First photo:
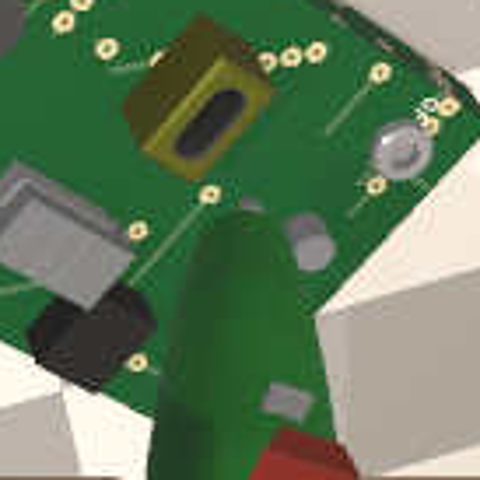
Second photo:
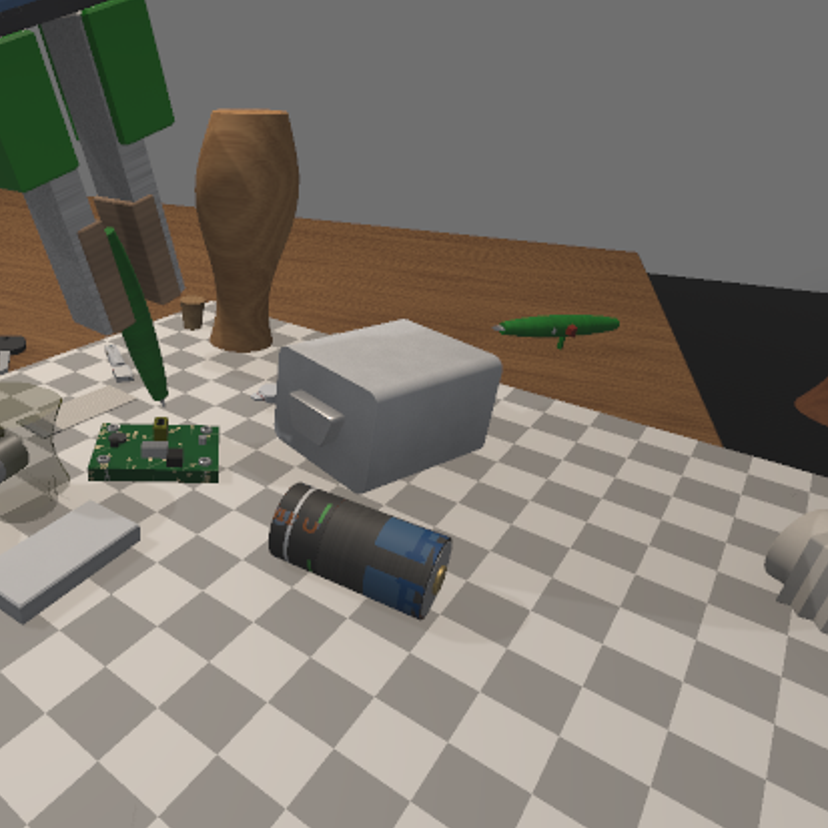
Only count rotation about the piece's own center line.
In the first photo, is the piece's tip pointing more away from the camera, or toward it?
Away
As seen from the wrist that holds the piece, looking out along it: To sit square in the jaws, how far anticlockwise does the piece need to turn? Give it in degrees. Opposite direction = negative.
+22
